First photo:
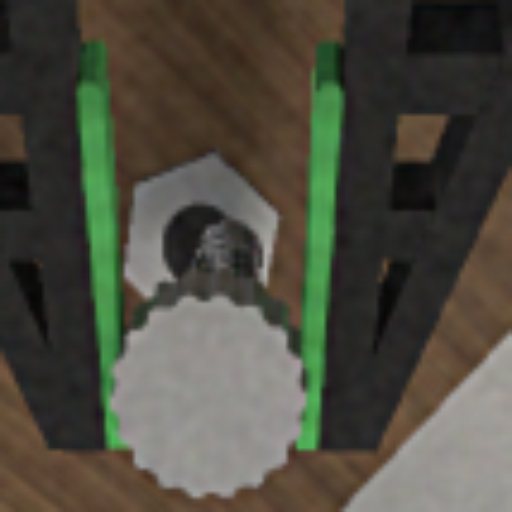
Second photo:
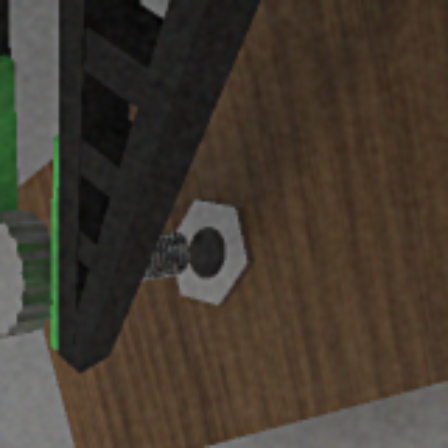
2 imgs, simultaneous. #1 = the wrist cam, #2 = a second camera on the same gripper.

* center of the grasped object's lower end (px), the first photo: [230, 253]
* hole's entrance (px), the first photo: [200, 246]
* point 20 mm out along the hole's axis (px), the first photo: [188, 329]
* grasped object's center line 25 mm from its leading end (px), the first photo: [211, 378]
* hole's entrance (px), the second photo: [206, 253]
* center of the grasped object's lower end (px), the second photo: [176, 254]
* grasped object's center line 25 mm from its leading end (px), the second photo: [16, 274]
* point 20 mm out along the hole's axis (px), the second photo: [98, 267]
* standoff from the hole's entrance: 10 mm
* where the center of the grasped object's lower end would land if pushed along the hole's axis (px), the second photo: [227, 247]
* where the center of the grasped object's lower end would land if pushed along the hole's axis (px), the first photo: [233, 216]

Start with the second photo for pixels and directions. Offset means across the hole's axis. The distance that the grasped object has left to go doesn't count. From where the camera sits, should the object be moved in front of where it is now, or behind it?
behind

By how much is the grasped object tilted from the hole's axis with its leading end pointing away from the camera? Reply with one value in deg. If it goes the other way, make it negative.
-1

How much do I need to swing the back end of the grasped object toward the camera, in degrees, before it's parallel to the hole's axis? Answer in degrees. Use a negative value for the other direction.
+1

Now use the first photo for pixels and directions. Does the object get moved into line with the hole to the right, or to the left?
left

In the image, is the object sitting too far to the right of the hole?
Yes
